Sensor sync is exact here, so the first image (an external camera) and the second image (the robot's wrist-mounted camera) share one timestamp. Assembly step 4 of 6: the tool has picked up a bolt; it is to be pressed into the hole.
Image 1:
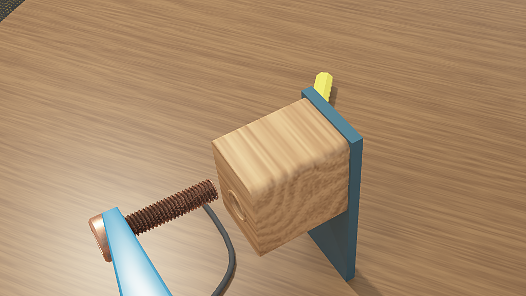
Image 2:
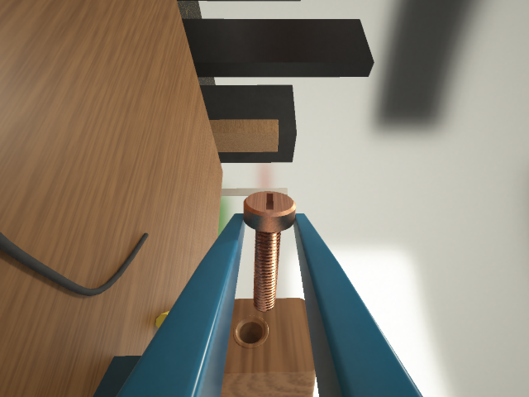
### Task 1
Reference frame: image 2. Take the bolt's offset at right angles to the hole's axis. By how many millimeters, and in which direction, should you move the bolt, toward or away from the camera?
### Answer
14.4 mm toward the camera
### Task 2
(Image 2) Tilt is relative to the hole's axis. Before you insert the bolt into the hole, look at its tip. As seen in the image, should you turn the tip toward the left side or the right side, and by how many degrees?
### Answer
The right side, 3 degrees
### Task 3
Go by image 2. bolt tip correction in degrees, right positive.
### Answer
3
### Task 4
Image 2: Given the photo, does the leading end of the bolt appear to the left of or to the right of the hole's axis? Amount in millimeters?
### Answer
right, 9.8 mm
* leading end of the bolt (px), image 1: [213, 188]
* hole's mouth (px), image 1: [236, 206]
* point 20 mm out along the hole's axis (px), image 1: [209, 219]
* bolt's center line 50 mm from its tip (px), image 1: [144, 220]
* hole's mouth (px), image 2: [250, 330]
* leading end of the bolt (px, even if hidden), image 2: [264, 303]
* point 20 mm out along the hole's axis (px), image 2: [249, 309]
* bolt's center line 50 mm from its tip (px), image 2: [267, 246]
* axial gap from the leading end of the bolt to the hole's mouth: 8.2 mm
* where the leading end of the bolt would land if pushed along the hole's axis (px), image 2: [264, 311]
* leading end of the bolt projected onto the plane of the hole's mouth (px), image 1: [224, 183]
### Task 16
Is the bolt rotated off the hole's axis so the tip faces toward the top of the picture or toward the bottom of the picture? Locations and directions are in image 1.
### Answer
down
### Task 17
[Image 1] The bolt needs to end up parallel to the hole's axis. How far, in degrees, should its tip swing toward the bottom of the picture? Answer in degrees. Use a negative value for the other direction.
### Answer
-2
